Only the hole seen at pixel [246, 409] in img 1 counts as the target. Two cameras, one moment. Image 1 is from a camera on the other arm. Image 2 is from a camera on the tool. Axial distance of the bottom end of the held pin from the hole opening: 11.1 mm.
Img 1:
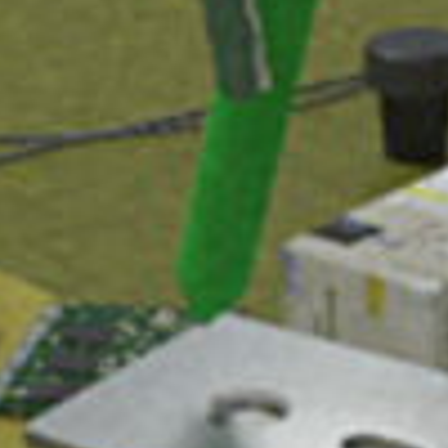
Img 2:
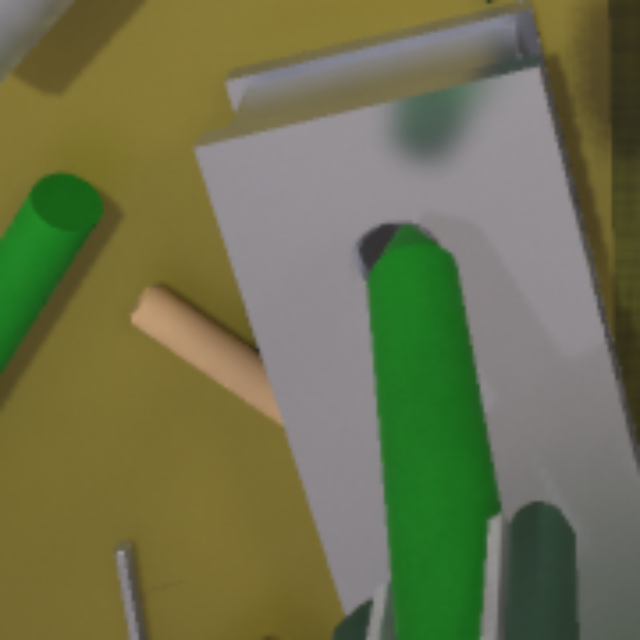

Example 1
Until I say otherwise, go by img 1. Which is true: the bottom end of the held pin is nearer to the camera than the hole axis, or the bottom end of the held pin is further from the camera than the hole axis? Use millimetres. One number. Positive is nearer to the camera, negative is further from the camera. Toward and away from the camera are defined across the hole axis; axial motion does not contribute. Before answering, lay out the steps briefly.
Img 1: tip at (201, 322), hole at (246, 409)
Img 2: tip at (406, 232), hole at (397, 264)
Let g be the gap along the axis, d the offset away from img 1's camera, and s the offset to the right in img 1
s ≈ -7.2 mm
In img 1 it looks 15.8 mm out along the axis: 0.89 g + 0.46 d + 0.01 s = 15.8
In img 2 it looks -4.4 mm out along the axis: 0.63 g - 0.65 d + 0.42 s = -4.4
Solving: g = 11.2 mm, d = 12.9 mm
Answer: -12.9
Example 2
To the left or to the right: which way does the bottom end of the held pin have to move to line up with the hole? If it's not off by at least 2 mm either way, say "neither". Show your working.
Tip at (201, 322), hole at (246, 409)
Gap along the axis ≈ 11.1 mm
Pushed straight in, it lands at (205, 378)
Its miss has a component of 40.2 px to the left
Scale that way ≈ 5.57 px/mm
Offset = 40.2 / 5.57 = 7.2 mm
Answer: Right
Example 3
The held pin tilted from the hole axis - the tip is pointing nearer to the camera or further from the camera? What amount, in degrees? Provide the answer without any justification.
Further, 3°
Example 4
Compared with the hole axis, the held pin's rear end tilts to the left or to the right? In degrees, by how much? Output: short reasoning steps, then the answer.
Tip at (201, 322)
50 mm back along its center line: (264, 46)
If it were straight, that would be at (185, 35)
The difference has a component of 78.6 px to the right
At about 6.2 px/mm, that's 78.6 / 6.2 = 12.7 mm
Its rear end leans asin(12.7 / 50) = 15° that way, so its tip points to the left
Answer: Right, 15°
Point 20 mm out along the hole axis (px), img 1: (242, 303)
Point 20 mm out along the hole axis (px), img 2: (387, 362)
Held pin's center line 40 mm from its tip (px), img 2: (444, 519)
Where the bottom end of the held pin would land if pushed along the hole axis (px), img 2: (411, 185)
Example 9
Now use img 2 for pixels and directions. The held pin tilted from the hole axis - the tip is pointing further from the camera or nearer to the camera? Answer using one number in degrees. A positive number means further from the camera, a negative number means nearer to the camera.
-10
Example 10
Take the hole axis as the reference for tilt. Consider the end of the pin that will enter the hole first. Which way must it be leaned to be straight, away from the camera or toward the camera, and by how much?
Away from the camera, 10°
